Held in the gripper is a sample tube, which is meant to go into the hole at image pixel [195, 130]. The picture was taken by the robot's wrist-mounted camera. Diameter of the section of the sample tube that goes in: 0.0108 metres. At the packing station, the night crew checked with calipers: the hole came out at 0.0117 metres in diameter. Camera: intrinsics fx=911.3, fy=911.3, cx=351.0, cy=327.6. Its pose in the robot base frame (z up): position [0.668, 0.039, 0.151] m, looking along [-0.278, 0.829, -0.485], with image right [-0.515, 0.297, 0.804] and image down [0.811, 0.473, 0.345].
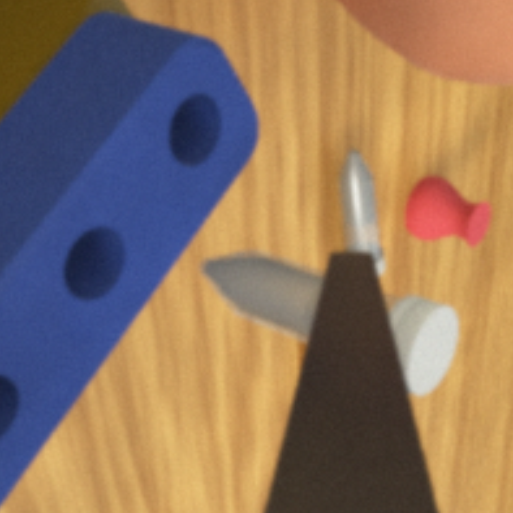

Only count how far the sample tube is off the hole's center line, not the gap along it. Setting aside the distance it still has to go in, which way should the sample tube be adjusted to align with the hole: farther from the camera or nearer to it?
Nearer

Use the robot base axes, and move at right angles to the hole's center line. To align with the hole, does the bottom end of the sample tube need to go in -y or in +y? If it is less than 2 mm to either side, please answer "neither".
-y

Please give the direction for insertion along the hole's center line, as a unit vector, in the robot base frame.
[0.00, 0.00, -1.00]

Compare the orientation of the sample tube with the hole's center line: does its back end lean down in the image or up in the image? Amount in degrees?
up, 2°

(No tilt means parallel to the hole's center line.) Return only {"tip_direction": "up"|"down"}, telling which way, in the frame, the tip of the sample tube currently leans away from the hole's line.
{"tip_direction": "down"}

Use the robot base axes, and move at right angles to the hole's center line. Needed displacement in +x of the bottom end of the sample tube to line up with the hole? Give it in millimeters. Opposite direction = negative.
-15.7

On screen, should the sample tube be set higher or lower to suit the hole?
higher

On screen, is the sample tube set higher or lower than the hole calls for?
lower

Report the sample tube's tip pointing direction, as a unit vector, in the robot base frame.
[0.03, 0.04, -1.00]

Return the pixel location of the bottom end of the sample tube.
(205, 266)

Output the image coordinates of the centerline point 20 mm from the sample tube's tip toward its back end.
(300, 301)

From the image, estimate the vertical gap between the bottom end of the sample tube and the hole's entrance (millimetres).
6.1 mm

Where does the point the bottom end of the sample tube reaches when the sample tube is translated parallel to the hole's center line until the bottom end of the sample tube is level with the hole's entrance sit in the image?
(178, 254)
